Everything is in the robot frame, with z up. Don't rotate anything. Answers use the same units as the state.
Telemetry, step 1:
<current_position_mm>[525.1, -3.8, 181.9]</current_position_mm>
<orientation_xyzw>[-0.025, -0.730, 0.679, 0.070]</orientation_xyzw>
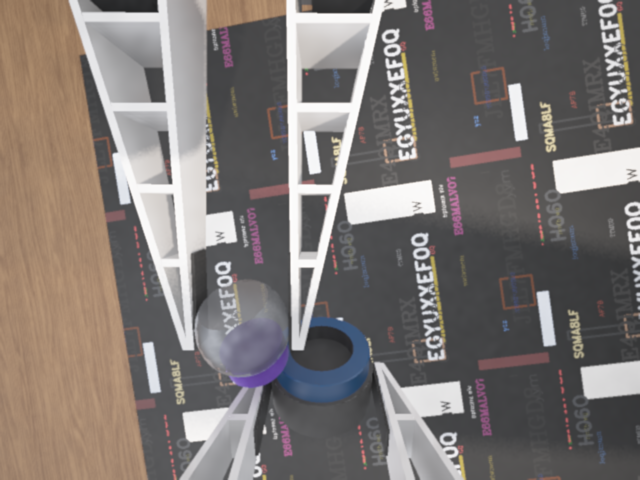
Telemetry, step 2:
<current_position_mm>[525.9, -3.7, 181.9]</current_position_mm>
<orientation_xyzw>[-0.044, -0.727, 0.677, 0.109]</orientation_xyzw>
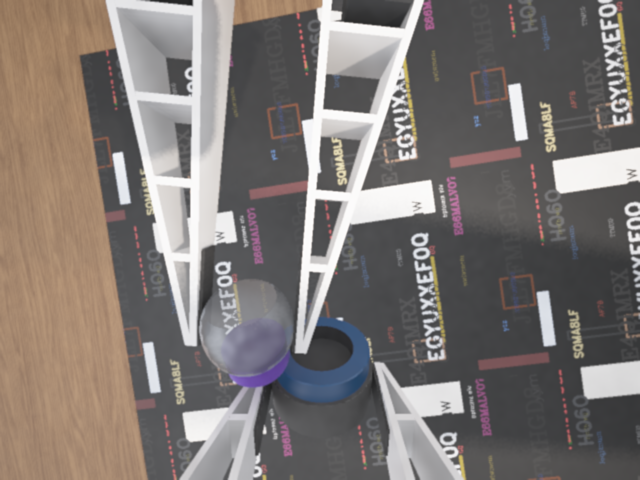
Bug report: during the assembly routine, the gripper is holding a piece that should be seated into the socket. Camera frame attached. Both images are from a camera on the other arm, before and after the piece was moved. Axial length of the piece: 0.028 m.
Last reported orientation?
[-0.044, -0.727, 0.677, 0.109]

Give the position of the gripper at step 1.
[525.1, -3.8, 181.9]

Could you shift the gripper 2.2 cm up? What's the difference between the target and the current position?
[0.0, 0.0, 22.0]
